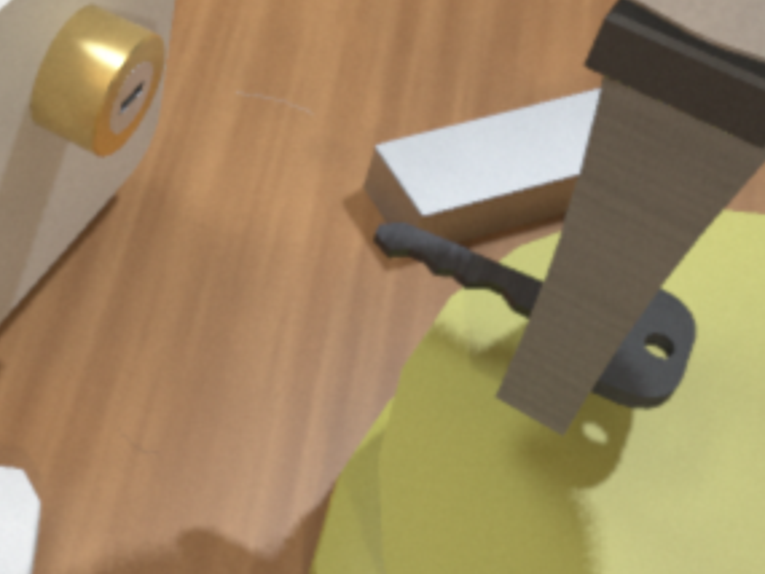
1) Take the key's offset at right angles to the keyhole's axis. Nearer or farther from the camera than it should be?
farther
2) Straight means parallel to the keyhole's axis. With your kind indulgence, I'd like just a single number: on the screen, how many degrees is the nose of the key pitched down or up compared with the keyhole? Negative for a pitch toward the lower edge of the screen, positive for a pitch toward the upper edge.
-3°
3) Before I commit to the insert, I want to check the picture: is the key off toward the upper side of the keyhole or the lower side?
It's off toward the lower side in the picture.
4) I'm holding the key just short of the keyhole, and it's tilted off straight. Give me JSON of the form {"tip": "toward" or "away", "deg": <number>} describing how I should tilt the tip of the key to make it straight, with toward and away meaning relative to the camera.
{"tip": "away", "deg": 3}
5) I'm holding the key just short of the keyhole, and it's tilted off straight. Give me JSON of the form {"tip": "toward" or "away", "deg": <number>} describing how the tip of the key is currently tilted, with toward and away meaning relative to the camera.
{"tip": "toward", "deg": 3}
